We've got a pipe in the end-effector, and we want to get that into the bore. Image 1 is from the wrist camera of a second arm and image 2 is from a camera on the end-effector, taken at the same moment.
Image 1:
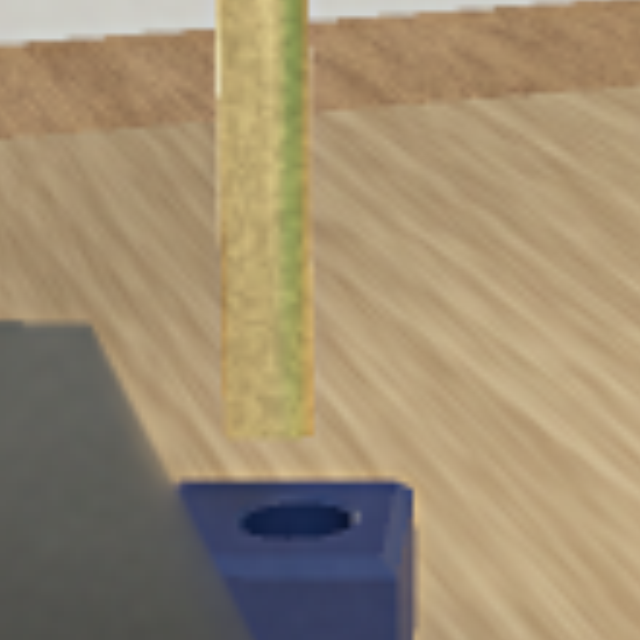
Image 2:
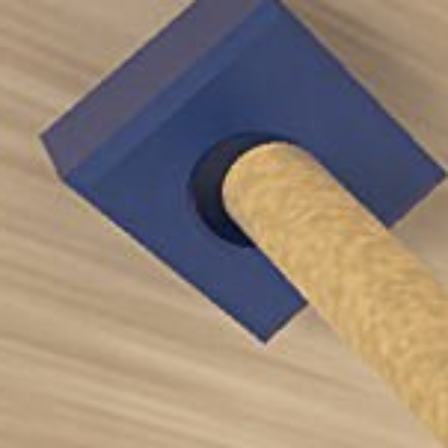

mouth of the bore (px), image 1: [296, 516]
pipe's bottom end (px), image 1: [269, 436]
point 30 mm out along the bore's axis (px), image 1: [286, 267]
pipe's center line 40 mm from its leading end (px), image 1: [263, 78]
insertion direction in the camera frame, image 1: [0.03, 0.91, 0.40]
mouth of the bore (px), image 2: [258, 195]
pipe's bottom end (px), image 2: [273, 187]
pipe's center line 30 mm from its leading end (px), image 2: [412, 331]
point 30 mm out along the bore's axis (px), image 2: [331, 285]
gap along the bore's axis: 11.3 mm
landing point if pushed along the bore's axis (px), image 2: [248, 158]
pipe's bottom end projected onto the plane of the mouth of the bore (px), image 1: [273, 527]
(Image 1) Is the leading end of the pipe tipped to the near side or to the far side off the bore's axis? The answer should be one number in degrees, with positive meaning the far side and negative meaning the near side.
-15
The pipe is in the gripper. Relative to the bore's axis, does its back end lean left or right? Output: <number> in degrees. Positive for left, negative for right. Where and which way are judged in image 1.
-1
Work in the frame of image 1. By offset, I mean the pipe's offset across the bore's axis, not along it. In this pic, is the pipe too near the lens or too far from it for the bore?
Too near
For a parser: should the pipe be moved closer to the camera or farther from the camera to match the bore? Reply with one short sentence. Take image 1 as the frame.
It should be moved farther from the camera.
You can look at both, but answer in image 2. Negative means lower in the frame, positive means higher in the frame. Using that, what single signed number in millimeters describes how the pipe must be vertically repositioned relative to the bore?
-4.5 mm
